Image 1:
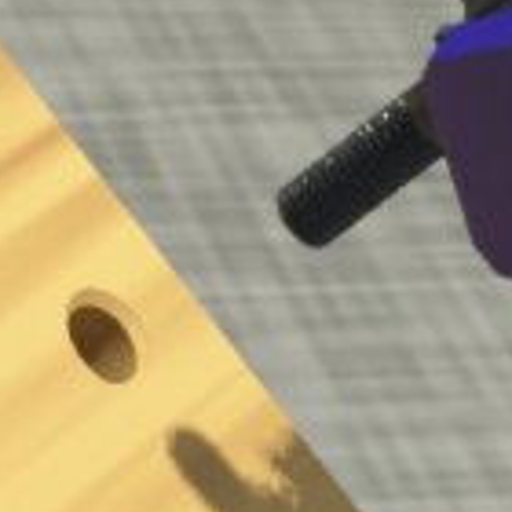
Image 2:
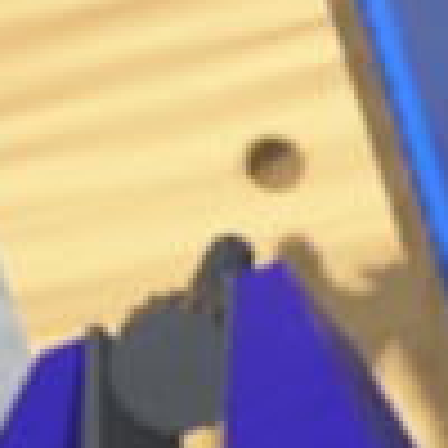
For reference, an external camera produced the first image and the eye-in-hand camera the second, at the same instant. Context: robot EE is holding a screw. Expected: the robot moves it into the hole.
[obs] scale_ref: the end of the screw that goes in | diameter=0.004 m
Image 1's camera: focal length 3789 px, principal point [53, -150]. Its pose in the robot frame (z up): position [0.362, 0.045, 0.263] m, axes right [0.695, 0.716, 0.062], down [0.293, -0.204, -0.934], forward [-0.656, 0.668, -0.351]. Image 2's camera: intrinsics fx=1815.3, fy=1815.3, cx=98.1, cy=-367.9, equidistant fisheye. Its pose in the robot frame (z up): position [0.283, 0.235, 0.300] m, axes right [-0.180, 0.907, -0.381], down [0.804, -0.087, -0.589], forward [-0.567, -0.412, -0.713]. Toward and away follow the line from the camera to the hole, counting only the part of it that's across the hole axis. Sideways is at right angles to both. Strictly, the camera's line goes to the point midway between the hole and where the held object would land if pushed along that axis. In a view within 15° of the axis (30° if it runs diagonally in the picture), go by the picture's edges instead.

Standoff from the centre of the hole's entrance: 16.2 mm
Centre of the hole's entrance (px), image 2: [273, 168]
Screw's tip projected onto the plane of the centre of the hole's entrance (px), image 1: [113, 364]
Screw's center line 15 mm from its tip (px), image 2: [194, 335]
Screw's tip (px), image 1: [302, 217]
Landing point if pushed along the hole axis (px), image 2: [264, 184]
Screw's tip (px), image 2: [231, 255]

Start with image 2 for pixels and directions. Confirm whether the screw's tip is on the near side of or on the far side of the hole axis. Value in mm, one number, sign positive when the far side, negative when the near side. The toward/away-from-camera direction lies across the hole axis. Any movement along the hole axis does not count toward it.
1.7

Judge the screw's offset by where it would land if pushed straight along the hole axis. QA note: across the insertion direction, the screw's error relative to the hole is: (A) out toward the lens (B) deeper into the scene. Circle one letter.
B
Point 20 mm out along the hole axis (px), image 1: [345, 155]
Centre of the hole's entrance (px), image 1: [110, 338]
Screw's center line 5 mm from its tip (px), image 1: [364, 170]
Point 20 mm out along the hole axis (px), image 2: [233, 256]
